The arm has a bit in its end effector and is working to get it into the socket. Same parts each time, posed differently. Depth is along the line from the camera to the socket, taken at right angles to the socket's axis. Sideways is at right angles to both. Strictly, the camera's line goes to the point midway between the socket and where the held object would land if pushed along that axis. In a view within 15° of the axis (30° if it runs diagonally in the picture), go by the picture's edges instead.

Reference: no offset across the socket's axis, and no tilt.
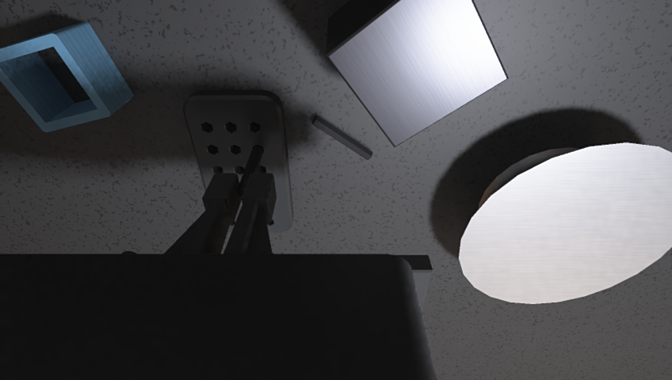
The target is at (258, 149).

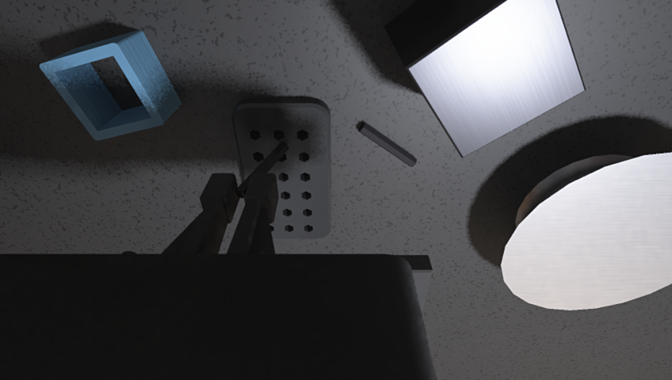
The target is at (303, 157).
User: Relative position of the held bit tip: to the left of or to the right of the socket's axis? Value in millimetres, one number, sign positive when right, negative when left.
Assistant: -9

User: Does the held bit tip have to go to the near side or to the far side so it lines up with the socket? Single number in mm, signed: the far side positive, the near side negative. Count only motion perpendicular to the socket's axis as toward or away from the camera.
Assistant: 5

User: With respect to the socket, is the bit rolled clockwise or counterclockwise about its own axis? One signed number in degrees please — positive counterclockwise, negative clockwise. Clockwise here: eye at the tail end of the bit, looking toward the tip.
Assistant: 16.2
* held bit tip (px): (284, 145)

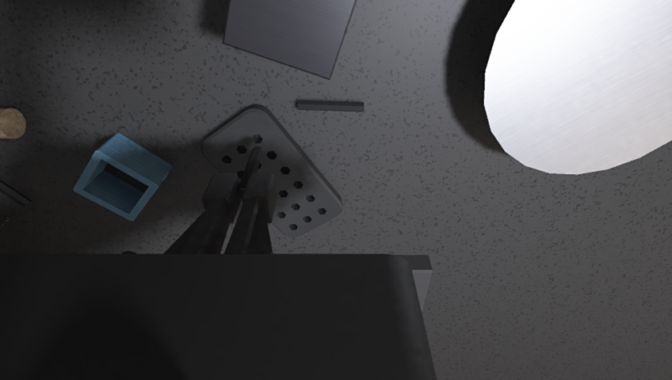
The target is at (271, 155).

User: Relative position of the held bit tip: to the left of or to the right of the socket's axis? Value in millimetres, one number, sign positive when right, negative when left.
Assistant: -7

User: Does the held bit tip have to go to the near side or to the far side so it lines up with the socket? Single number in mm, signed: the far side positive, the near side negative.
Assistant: 9
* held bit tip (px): (257, 150)

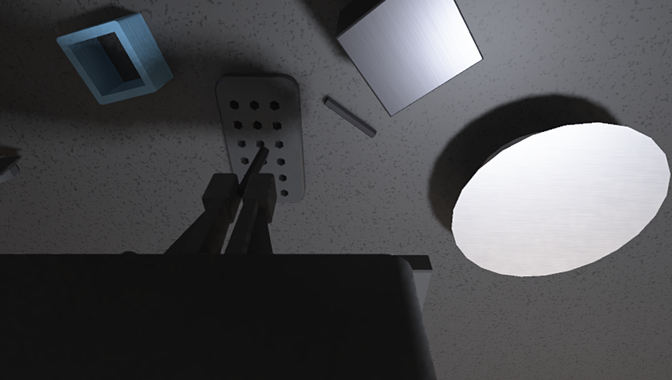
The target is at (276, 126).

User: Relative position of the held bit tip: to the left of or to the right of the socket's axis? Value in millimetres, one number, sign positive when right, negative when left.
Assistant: -1

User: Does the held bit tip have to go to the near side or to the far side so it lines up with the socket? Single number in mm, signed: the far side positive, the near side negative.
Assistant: 2
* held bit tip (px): (264, 150)

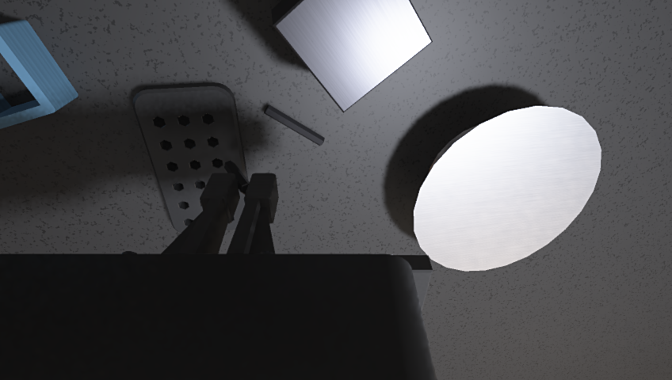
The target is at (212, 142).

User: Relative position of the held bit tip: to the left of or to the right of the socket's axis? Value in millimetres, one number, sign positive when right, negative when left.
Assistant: 9

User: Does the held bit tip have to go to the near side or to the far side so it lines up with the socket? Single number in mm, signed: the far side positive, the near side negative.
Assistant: -5

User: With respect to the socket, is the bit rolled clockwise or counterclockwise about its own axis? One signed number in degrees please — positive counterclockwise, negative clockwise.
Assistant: -17.3
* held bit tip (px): (229, 165)

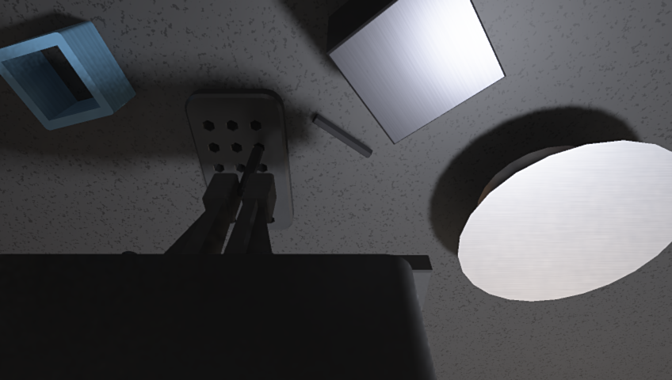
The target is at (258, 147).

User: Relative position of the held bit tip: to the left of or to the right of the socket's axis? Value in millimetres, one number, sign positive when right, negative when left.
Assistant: 0

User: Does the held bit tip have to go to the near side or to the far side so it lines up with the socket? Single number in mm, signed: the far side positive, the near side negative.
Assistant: 0

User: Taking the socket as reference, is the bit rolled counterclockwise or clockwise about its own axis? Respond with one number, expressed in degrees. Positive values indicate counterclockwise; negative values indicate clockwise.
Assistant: 0.0
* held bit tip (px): (258, 150)

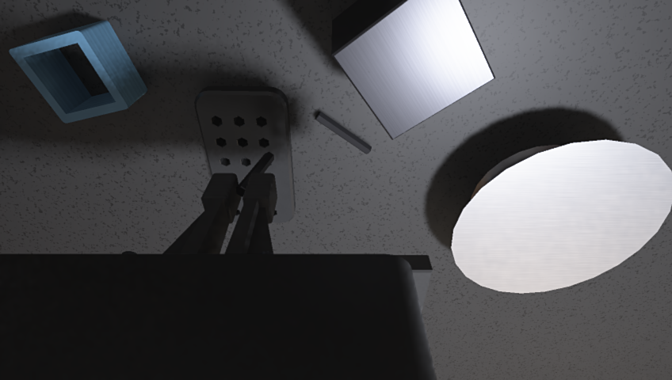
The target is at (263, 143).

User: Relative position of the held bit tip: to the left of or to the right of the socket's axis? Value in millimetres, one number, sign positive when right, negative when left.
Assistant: 4

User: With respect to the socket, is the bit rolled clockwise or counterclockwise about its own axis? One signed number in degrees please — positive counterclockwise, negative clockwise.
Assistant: -2.0
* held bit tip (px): (269, 156)

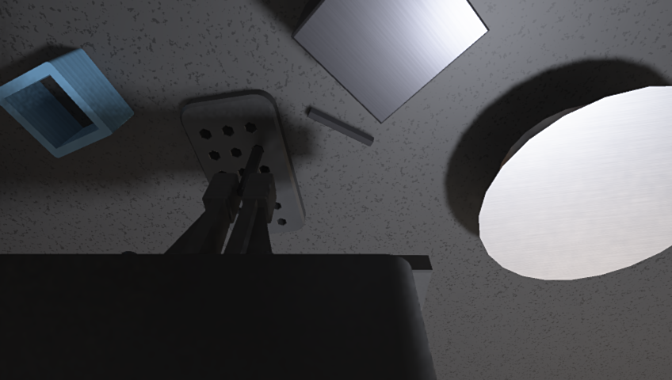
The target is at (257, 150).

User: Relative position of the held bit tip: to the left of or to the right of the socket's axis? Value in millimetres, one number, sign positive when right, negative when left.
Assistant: 0

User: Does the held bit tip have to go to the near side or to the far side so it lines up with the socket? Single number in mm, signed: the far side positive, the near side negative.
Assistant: 0

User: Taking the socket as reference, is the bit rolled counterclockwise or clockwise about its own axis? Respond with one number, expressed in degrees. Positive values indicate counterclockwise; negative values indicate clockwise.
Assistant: -8.7
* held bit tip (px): (257, 150)
